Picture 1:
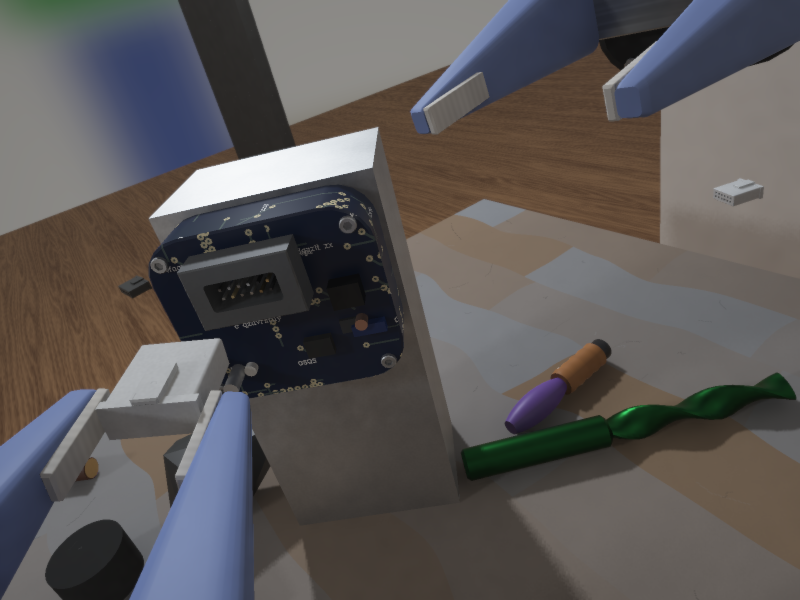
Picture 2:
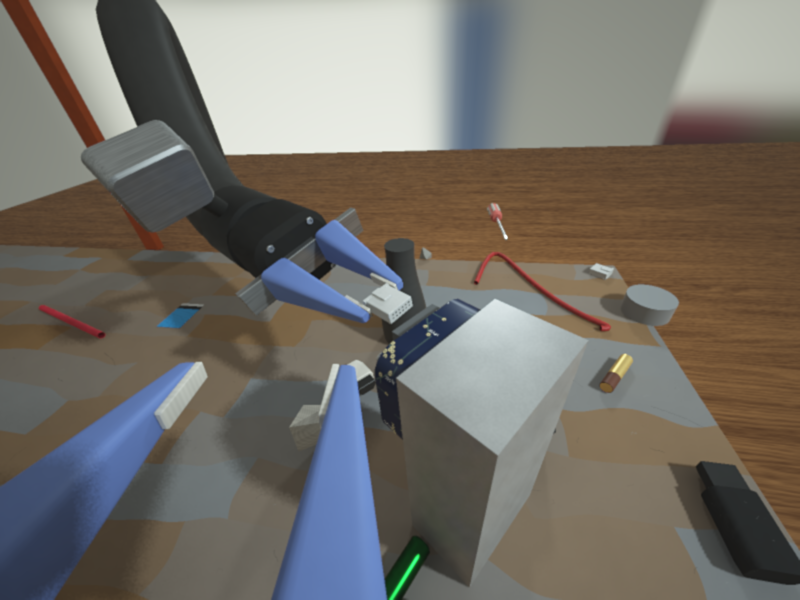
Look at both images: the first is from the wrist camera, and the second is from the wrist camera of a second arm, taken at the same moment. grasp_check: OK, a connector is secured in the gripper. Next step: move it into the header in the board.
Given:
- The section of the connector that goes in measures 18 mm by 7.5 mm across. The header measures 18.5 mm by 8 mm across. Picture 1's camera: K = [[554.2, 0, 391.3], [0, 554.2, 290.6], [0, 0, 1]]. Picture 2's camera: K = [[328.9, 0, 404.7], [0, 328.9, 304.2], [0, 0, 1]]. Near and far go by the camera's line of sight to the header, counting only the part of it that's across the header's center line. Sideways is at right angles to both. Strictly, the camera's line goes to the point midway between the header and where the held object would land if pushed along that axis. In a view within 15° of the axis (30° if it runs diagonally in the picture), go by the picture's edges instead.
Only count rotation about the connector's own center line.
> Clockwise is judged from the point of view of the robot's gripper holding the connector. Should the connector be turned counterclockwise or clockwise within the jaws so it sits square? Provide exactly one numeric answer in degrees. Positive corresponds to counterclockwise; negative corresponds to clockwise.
-7
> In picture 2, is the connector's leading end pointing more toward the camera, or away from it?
Toward
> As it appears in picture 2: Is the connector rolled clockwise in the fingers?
Yes
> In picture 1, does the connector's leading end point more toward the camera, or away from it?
Away
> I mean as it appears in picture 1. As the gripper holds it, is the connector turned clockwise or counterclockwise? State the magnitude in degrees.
Counterclockwise, 7°
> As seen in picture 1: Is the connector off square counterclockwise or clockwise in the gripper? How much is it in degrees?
Counterclockwise, 7°
